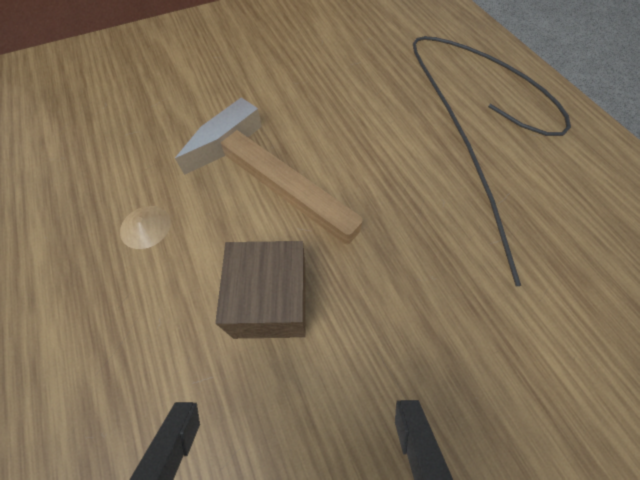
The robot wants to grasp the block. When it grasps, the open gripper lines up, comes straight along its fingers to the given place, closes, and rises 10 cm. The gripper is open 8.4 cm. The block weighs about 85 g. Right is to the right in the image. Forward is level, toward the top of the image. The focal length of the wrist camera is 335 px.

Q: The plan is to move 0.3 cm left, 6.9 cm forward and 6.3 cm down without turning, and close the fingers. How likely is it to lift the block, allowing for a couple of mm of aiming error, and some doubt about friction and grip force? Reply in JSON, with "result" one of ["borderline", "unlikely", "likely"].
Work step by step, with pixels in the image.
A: Open fingertips: (240, 300) and (362, 298)
Their height above the table: 2.8 cm
Way in: a finger hits the block at (228, 323).
Answer: {"result": "unlikely"}
